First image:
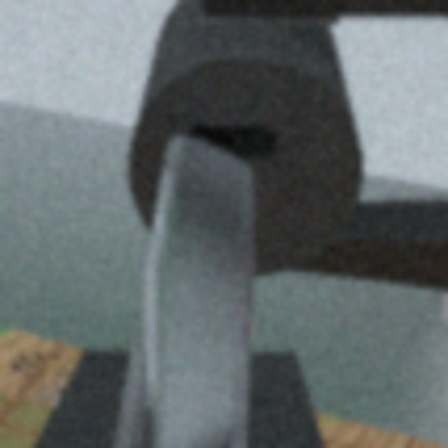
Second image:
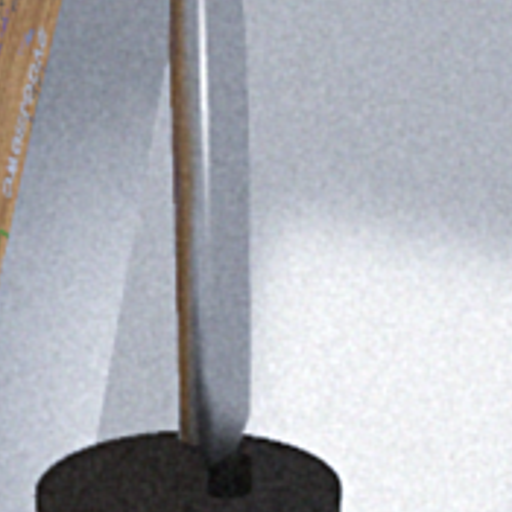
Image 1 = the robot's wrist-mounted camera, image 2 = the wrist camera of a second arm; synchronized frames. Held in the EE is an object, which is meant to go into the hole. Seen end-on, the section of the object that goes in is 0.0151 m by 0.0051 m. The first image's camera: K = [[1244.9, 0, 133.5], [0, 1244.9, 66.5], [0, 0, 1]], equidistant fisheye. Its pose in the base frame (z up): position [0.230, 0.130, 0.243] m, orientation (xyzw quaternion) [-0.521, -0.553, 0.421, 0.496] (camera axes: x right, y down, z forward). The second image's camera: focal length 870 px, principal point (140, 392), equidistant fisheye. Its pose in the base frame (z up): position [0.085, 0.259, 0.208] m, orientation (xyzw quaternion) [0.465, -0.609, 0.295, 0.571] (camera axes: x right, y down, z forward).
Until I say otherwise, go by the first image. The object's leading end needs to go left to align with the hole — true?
no
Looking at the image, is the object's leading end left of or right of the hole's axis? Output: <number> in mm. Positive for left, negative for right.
+3.1
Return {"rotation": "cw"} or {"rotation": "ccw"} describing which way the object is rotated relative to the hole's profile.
{"rotation": "cw"}
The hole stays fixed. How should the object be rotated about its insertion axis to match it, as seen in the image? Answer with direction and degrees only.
counterclockwise 26 degrees
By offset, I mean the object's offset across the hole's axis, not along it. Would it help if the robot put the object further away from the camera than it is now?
No
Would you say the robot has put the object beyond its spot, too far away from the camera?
Yes
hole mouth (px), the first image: (230, 142)
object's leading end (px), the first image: (210, 155)
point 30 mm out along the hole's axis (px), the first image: (227, 213)
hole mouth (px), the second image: (228, 473)
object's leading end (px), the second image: (216, 453)
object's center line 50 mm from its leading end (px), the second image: (210, 77)
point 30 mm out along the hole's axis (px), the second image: (227, 249)
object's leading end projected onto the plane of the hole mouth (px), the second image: (216, 464)
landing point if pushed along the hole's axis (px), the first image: (210, 151)
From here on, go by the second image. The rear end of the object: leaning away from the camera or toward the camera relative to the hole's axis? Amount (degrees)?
0 degrees
